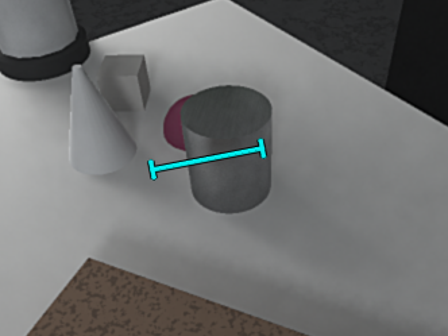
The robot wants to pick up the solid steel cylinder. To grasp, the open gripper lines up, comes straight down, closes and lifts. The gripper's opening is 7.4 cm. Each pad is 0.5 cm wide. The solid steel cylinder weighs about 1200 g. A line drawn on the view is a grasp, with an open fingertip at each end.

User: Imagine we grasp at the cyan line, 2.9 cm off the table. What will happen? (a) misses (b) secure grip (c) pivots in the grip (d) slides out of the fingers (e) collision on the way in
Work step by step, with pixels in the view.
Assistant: Open fingertips: (152, 169) and (262, 148)
Way in: a finger hits the solid steel cylinder at (271, 104).
Answer: e
